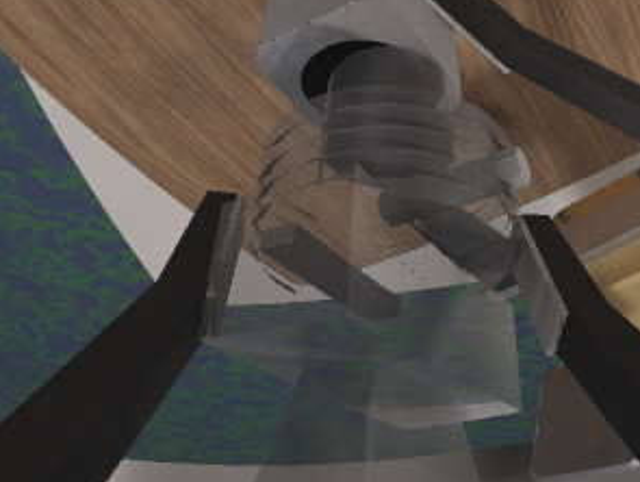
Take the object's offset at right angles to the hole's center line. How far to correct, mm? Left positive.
5.8 mm
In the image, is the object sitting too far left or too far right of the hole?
Right
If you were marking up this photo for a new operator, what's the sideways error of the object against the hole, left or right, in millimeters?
Right, 5.8 mm
